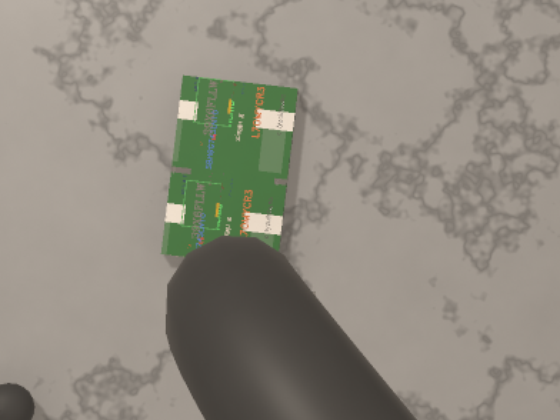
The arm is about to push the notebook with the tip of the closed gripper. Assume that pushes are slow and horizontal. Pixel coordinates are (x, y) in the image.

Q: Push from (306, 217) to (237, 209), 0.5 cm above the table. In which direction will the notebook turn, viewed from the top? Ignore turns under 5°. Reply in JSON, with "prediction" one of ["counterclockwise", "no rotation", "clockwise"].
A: {"prediction": "clockwise"}
